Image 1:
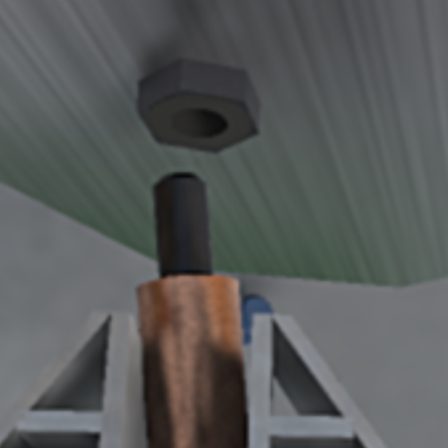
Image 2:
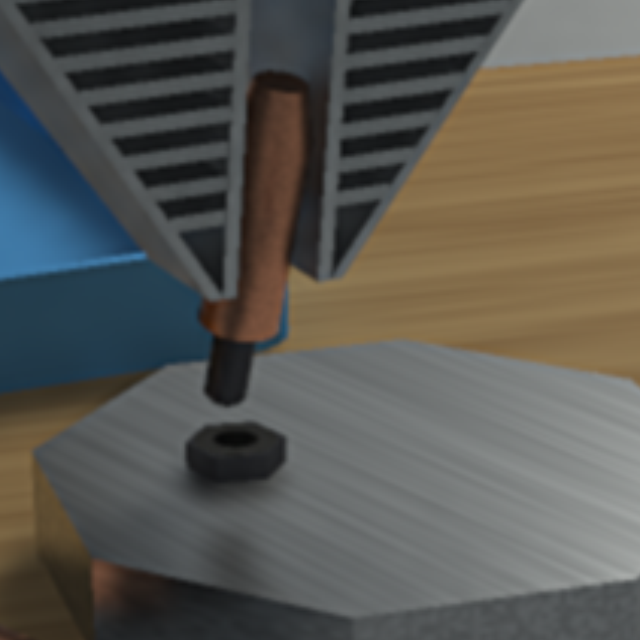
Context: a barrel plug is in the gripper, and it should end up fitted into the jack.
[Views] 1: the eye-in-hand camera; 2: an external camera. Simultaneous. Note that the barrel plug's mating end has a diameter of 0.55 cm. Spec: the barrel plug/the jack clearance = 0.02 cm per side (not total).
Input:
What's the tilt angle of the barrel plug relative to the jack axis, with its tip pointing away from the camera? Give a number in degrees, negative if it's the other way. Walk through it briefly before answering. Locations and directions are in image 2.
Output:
If it were straight, the barrel plug would be seen about 68° from end-on
It's seen about 62° from end-on
Its tail end leans 68 - 62 = 6° toward the camera, so its tip points away from the camera
Answer: 6

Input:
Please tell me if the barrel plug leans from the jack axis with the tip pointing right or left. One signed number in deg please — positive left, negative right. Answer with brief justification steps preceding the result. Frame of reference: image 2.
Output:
Tip at (223, 399)
30 mm back along its center line: (262, 181)
If it were straight, that would be at (219, 168)
The difference has a component of 42.7 px right
At about 8.37 px/mm, that's 42.7 / 8.37 = 5.1 mm
Its tail end leans asin(5.1 / 30) = 10° that way, so its tip points left
Answer: 10
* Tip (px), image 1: (179, 177)
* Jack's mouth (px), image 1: (199, 123)
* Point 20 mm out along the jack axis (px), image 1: (190, 309)
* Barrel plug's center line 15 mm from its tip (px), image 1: (190, 326)
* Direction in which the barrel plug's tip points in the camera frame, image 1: [-0.08, -0.99, 0.07]
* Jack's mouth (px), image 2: (235, 439)
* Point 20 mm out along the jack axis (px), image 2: (233, 289)
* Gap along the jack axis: 5.9 mm
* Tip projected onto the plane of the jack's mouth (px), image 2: (224, 442)
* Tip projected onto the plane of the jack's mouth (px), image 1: (181, 124)

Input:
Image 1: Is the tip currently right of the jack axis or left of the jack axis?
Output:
Left
